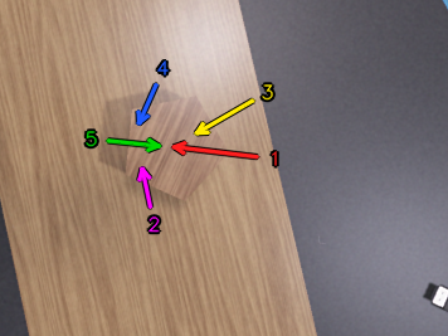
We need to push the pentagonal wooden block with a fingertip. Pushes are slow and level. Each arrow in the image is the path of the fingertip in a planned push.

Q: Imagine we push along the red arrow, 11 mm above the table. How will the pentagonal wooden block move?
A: It slides along with almost no turn.
